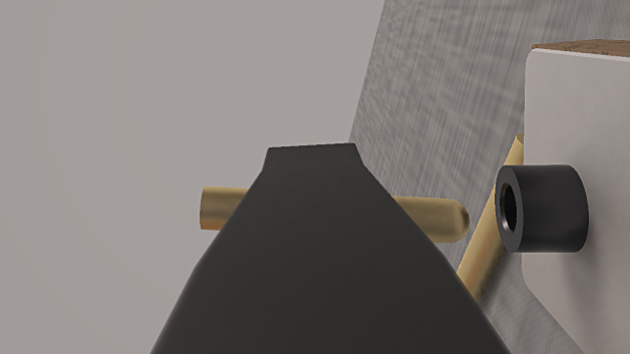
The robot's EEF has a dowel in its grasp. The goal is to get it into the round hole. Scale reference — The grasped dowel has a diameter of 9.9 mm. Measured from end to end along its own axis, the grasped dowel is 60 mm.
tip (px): (469, 222)
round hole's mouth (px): (507, 208)
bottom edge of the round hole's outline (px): (509, 231)
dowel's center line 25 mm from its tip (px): (357, 215)
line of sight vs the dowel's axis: 76°
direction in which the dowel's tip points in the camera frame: [1.00, 0.04, -0.05]
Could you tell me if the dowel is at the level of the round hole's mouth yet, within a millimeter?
no
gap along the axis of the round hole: 9 mm
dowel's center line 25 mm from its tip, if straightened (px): (357, 222)
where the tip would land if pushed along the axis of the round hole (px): (507, 221)
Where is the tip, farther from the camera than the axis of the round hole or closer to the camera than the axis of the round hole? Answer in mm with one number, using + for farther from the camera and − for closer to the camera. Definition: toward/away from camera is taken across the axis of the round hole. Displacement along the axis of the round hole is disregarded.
1
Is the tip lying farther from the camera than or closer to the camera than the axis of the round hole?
farther
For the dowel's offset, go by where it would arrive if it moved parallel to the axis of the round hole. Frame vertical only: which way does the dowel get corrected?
Toward the top
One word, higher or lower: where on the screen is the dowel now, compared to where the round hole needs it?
lower
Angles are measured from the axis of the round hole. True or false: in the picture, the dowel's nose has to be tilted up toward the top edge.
True
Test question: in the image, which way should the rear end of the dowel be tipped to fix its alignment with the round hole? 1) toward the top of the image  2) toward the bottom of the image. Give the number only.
2
